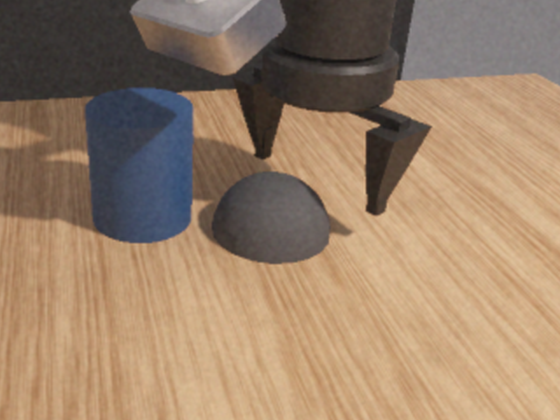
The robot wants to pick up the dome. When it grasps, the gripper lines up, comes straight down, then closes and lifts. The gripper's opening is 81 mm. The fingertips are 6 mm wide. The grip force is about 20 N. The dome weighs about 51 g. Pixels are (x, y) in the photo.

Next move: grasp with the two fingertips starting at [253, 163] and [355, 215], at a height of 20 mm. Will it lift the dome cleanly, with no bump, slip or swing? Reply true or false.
false
